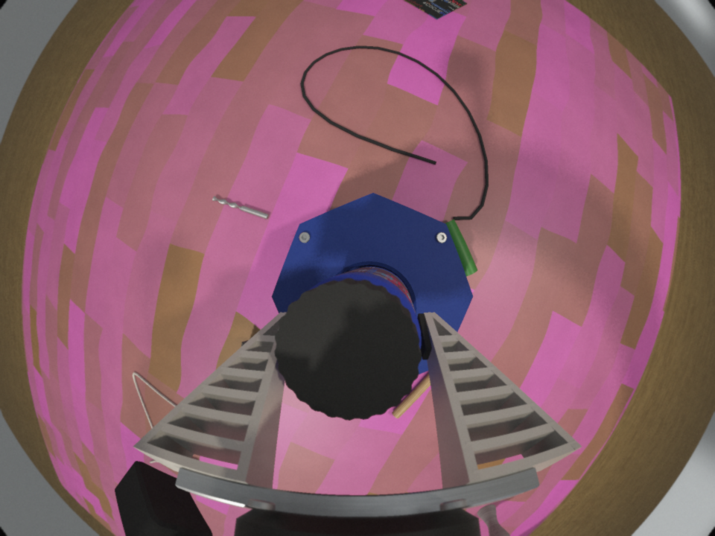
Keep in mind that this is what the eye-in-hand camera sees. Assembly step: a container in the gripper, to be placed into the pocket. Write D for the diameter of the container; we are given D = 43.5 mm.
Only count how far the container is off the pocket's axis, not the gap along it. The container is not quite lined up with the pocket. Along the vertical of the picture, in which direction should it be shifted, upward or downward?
Downward

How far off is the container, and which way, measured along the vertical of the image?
2.3 mm toward the top

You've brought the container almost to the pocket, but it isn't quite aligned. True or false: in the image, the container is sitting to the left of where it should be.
False

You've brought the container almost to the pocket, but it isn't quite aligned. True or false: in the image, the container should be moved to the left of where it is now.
True

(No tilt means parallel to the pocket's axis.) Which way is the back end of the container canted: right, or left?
It's canted left.

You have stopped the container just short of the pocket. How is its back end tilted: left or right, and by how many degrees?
Left, 6°

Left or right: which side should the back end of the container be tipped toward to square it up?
Right
